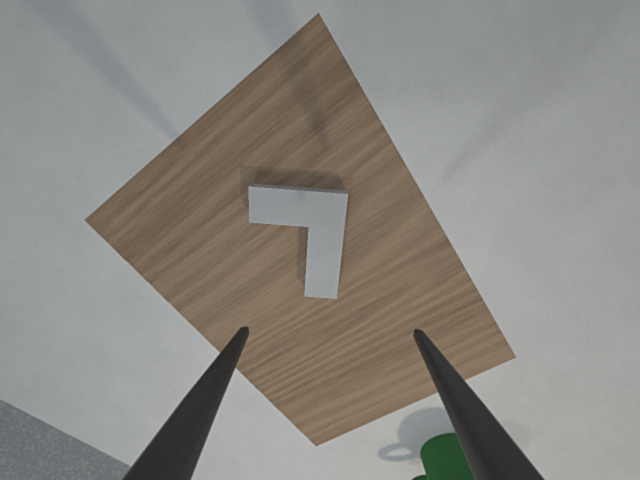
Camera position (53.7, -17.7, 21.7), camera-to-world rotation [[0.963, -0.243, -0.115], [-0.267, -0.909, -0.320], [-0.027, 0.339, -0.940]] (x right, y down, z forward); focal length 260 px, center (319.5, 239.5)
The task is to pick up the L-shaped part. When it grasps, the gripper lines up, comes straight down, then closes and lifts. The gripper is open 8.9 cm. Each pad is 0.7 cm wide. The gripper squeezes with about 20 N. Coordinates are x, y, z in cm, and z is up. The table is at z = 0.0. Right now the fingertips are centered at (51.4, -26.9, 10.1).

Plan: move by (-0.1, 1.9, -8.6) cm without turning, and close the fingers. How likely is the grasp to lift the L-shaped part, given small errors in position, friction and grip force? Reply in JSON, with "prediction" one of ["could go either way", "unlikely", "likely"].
{"prediction": "could go either way"}

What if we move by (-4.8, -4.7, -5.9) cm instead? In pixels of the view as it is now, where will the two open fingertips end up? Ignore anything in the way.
(235, 339) and (341, 341)

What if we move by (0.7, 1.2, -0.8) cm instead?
(258, 301) and (419, 303)
